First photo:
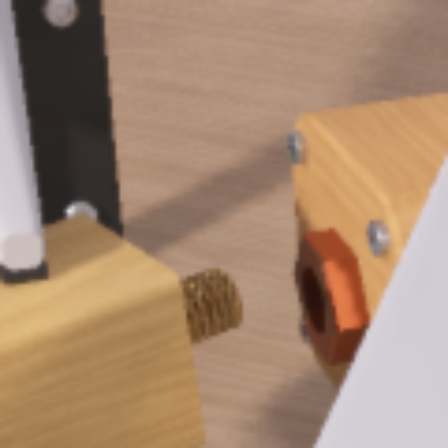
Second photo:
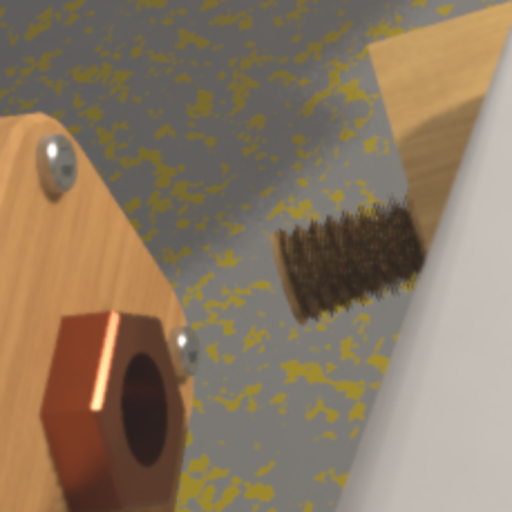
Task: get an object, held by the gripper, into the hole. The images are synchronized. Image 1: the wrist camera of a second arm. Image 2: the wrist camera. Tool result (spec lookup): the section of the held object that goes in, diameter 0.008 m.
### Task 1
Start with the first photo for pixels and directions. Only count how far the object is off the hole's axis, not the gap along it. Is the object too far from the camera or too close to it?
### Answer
Too close to the camera, by 8.8 mm.

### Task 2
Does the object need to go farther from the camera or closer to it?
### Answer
Farther from the camera, by 8.8 mm.

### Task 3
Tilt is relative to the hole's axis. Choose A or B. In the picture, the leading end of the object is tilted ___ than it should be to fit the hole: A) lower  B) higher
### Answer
B

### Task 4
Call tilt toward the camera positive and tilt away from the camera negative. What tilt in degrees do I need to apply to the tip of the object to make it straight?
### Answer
+13°

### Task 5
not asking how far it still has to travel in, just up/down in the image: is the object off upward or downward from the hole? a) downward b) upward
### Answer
b
